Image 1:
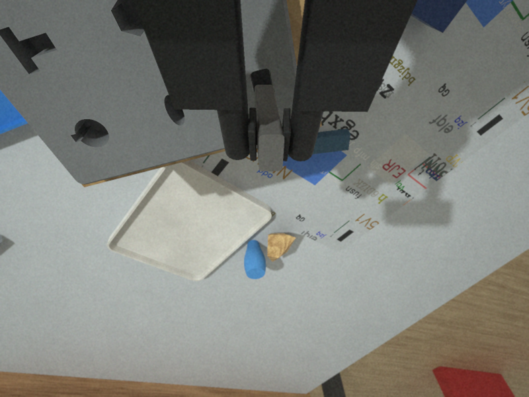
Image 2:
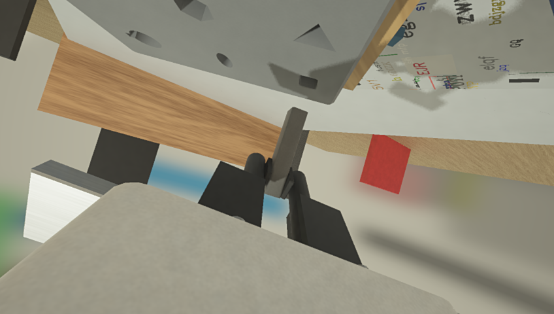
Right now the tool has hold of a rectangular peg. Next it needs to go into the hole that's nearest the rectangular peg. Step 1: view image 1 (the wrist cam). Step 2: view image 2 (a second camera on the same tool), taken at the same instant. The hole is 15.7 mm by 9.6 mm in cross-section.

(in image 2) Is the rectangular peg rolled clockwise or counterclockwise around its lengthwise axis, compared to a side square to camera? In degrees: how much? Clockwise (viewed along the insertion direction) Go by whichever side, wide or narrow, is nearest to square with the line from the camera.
clockwise, 11°
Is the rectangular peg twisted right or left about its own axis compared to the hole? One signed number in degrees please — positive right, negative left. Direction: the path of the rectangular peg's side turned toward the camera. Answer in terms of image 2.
14
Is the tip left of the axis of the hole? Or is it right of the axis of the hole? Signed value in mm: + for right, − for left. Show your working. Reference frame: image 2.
Tip at (297, 112), hole at (307, 83)
Gap along the axis ≈ 16.2 mm
Pushed straight in, it lands at (306, 82)
Its miss has a component of 1.9 px left
Scale that way ≈ 1.91 px/mm
Offset = 1.9 / 1.91 = 1.0 mm
Final answer: -1.0
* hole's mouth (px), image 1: (262, 86)
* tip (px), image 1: (263, 100)
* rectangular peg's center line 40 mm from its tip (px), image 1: (270, 146)
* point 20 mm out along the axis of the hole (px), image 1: (266, 103)
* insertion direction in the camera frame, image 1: [-0.07, -0.66, 0.75]
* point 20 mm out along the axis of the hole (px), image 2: (297, 119)
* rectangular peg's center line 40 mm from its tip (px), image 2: (273, 185)
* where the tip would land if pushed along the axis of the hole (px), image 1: (260, 86)
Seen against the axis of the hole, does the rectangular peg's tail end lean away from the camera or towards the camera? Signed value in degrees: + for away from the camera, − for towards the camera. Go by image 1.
-1
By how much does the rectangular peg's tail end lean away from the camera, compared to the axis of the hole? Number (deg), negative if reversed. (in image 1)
-1
